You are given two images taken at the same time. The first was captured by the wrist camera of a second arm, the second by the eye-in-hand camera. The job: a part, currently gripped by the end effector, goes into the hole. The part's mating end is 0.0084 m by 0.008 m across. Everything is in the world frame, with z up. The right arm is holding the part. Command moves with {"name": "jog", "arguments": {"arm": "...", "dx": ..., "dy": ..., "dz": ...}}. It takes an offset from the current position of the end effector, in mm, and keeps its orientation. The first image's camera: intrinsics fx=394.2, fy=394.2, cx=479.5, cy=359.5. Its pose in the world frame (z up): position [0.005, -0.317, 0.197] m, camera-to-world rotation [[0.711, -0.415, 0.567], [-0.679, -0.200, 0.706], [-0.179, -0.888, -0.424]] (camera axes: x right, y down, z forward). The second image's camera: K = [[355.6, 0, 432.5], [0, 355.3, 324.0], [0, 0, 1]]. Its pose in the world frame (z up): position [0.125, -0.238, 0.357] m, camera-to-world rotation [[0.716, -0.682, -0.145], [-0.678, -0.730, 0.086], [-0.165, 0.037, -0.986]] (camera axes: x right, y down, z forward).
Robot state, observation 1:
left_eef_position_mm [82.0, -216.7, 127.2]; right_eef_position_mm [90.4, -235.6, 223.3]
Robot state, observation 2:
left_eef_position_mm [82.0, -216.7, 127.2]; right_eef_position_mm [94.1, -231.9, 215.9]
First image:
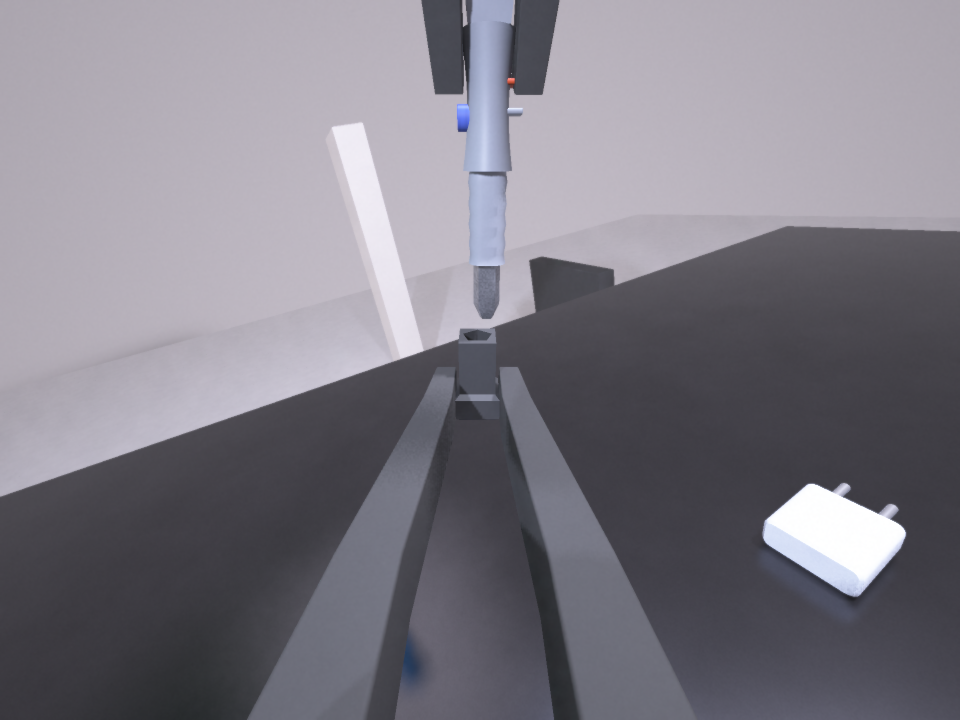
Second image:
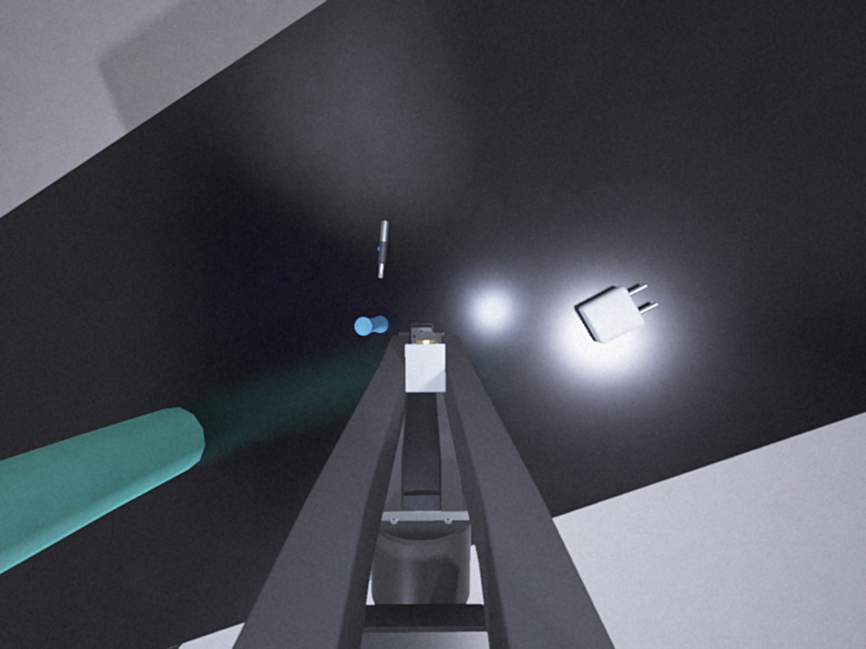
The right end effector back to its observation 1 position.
{"name": "jog", "arguments": {"arm": "right", "dx": -3.7, "dy": -3.7, "dz": 7.4}}

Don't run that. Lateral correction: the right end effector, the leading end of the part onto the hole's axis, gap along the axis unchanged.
{"name": "jog", "arguments": {"arm": "right", "dx": -2.2, "dy": 2.0, "dz": 0.5}}
